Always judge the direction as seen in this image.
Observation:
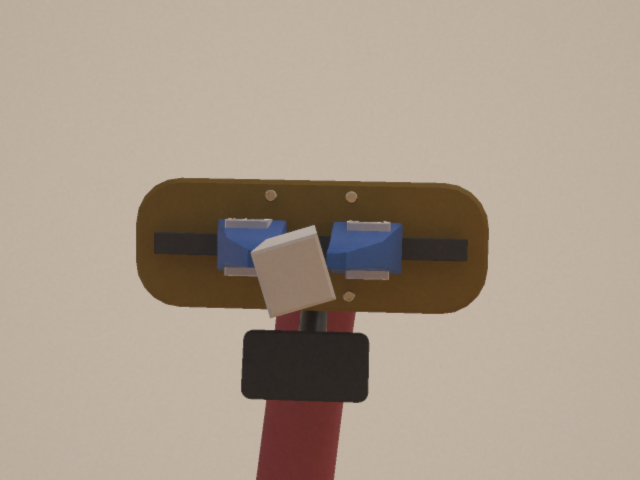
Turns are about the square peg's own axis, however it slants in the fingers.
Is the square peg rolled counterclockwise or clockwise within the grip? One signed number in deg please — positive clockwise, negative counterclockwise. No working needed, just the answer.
-18
